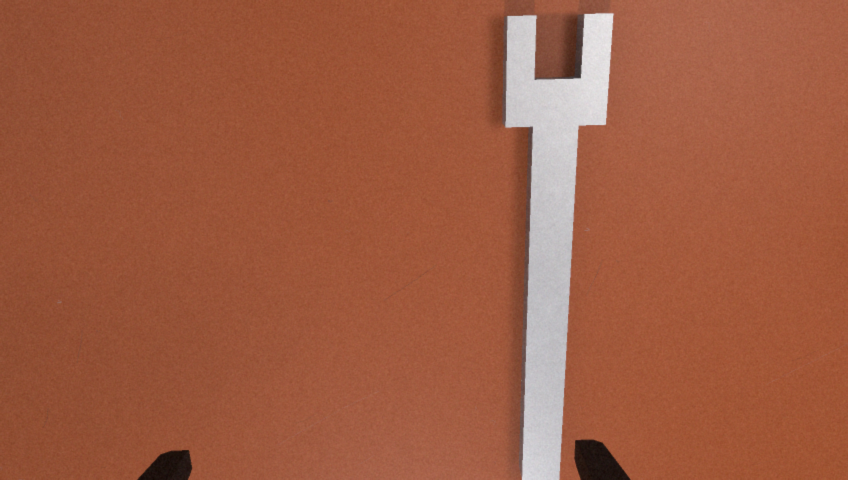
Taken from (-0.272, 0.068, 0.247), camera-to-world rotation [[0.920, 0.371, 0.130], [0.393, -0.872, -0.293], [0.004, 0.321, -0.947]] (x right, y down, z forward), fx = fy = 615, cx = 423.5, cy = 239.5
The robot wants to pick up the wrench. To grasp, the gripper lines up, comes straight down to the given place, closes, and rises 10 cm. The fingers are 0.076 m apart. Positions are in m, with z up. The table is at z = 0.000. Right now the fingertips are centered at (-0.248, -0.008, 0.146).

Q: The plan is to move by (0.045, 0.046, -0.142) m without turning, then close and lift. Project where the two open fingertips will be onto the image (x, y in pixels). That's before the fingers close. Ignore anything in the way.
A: (455, 177) and (643, 171)

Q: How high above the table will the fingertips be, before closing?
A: 0.004 m

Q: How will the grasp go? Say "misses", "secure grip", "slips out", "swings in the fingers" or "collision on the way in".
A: secure grip

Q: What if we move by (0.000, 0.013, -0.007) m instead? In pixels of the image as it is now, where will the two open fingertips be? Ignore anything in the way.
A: (220, 388) and (596, 378)

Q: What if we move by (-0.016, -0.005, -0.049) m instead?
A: (191, 337) and (470, 329)

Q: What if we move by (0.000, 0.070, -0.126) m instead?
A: (369, 79) and (581, 72)
